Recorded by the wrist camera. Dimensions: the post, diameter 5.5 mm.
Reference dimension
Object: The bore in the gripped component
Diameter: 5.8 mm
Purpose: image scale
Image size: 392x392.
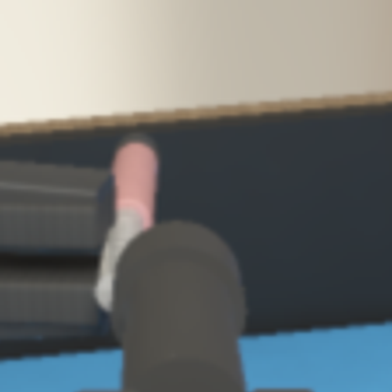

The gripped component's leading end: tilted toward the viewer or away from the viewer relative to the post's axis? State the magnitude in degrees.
Away, 1 degree
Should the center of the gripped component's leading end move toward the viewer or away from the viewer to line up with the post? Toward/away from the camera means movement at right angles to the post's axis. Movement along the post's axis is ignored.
Away
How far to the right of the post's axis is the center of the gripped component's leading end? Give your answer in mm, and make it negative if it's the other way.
+8.0
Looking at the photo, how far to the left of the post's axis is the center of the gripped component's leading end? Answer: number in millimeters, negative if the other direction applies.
-8.0
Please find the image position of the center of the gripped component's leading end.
[176, 283]
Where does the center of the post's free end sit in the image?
[116, 292]
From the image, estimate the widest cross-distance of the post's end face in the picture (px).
40 px
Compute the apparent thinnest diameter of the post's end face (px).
38 px
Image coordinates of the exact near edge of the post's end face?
[118, 273]
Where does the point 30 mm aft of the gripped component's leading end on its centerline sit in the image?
[181, 357]
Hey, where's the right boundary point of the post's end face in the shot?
[136, 294]
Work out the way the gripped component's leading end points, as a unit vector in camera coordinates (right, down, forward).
[-0.04, -0.41, 0.91]
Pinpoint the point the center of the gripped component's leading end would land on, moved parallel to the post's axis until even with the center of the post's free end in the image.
[176, 282]
